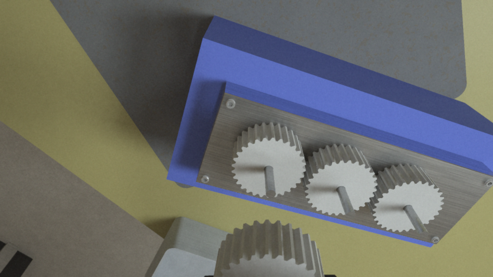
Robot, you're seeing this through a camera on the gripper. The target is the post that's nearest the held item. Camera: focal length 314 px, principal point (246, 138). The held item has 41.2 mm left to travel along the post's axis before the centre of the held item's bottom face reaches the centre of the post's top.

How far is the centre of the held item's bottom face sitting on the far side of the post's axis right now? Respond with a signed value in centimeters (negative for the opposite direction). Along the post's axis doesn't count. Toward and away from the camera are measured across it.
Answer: 0.3

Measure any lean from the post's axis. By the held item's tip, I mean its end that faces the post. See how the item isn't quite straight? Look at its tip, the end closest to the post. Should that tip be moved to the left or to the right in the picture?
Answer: Left

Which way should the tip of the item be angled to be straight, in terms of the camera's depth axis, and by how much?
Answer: Toward the camera, 5°

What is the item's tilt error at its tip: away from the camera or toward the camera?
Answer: The tip is off by 5° away from the camera.
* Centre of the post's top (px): (270, 194)
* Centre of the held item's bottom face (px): (268, 259)
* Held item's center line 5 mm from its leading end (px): (268, 268)
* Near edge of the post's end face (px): (270, 190)
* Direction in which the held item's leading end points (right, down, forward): [0.06, -0.44, 0.90]
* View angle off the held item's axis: 47°
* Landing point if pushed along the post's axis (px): (264, 198)
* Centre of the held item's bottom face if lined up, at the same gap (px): (276, 255)
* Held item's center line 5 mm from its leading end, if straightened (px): (269, 269)
